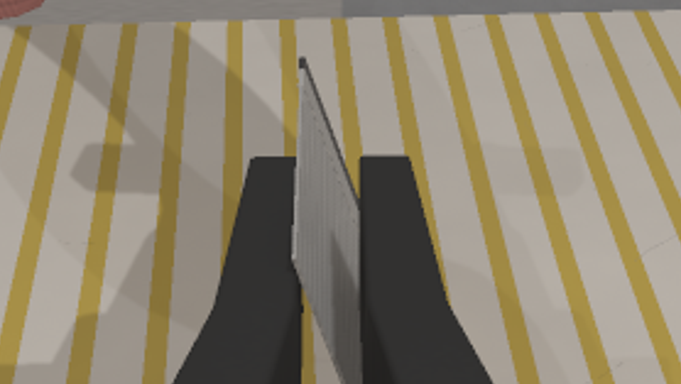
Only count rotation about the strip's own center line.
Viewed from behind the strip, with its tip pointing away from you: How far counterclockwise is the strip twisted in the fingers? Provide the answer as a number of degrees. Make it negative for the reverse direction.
+19

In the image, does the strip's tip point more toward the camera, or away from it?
away
